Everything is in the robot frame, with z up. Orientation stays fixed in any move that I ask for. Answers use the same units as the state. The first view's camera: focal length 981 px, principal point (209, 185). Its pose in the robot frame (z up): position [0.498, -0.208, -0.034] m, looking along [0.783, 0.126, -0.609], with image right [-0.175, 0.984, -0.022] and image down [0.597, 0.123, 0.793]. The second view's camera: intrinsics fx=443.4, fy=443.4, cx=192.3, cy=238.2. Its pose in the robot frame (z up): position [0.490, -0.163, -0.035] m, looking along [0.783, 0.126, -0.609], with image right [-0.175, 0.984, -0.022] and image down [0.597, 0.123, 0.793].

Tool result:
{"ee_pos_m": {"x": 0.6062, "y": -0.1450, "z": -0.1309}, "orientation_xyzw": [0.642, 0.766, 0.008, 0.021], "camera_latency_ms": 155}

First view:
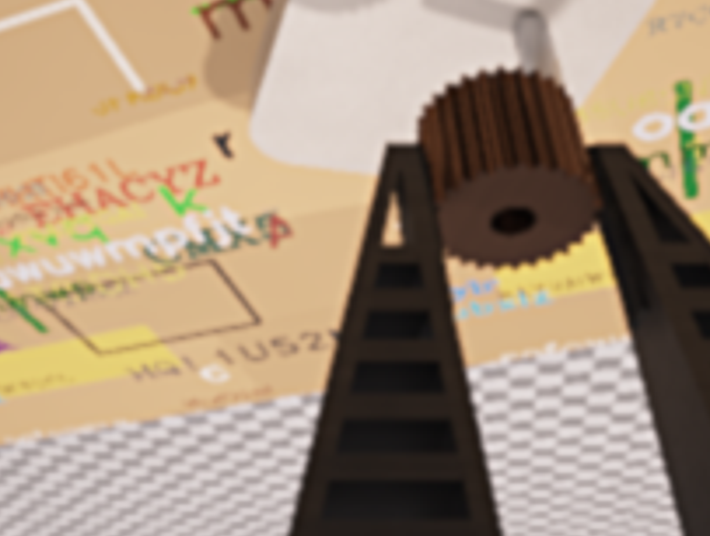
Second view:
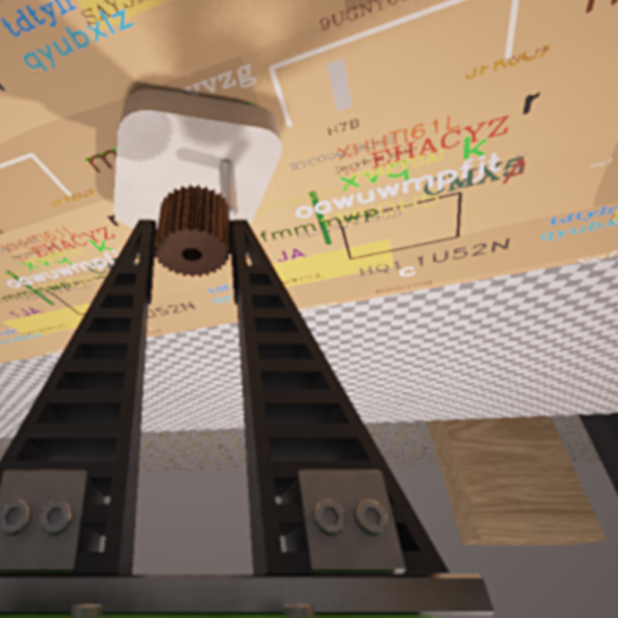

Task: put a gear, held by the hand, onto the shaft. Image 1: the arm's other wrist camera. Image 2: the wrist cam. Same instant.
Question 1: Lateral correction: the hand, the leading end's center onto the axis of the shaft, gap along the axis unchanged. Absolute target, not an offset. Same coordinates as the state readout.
{"x": 0.6106, "y": -0.1313, "z": -0.1309}

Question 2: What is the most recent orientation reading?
[0.642, 0.766, 0.008, 0.021]
